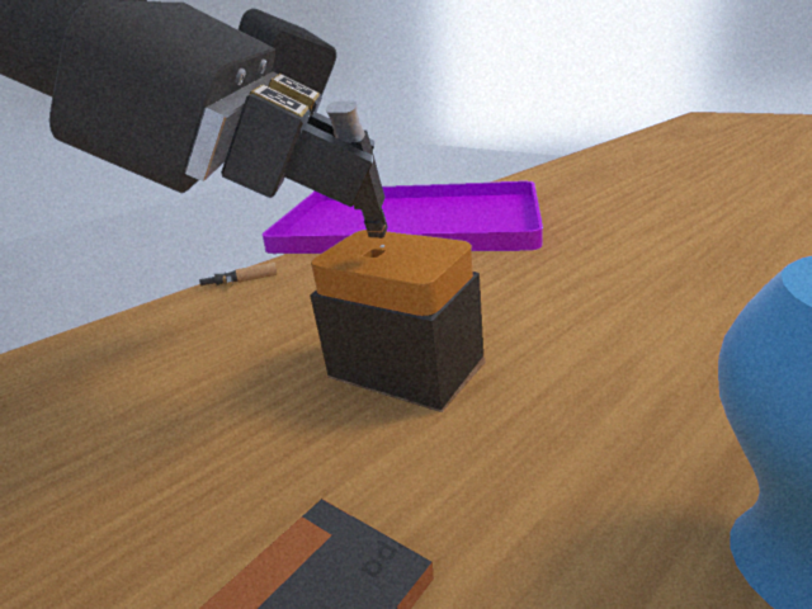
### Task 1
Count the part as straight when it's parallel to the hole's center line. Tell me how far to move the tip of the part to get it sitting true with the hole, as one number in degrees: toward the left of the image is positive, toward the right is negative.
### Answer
6°
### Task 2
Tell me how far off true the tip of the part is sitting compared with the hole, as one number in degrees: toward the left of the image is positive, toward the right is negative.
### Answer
-6°
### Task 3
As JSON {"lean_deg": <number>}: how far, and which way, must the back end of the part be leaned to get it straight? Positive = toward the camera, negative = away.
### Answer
{"lean_deg": -21}
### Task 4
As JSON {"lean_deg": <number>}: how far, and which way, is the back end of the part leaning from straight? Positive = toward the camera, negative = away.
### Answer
{"lean_deg": 21}
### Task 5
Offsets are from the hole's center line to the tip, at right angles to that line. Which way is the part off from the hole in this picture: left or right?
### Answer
right
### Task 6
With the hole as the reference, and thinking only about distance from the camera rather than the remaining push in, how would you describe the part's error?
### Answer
Closer to the camera than the target
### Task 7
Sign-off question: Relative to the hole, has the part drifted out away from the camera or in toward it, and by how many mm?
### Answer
In toward the camera, 6.6 mm
